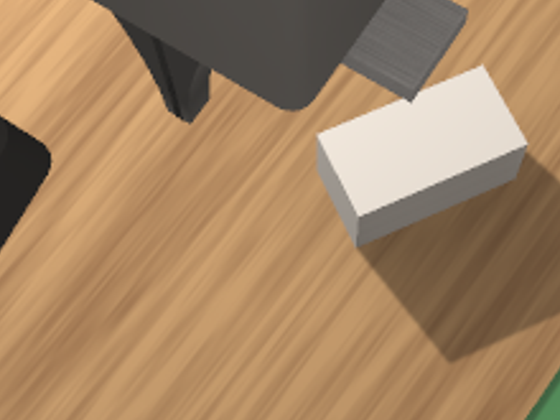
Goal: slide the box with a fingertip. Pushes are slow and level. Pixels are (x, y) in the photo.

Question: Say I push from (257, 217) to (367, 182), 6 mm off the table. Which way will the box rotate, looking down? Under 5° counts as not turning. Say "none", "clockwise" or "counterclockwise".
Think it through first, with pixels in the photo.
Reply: In the photo, it goes mostly right.
The center of mass is at (418, 157). Projected to the push's height, it's at (417, 167).
The push's line passes through the center of mass.
Pushing right, through the center of mass, slides it with almost no turn.
Answer: none
